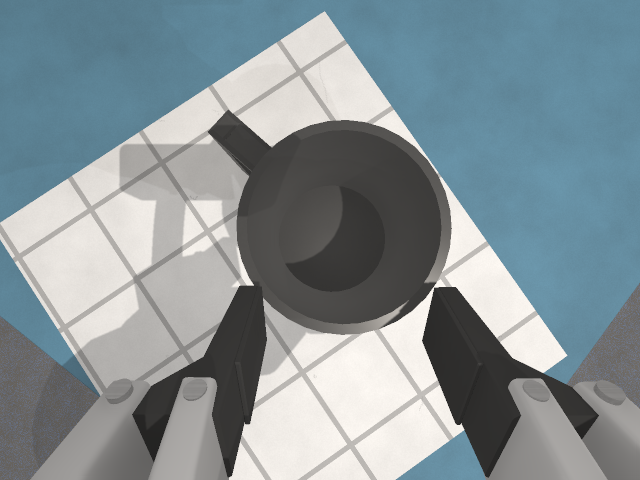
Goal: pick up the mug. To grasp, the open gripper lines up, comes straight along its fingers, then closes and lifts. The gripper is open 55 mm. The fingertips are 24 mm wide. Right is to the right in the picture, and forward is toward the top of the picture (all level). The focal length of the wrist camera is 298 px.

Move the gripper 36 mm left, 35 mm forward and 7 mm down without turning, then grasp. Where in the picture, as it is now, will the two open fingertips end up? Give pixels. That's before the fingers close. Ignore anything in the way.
[170, 214] and [321, 215]

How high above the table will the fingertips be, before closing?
79 mm

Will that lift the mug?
Yes.
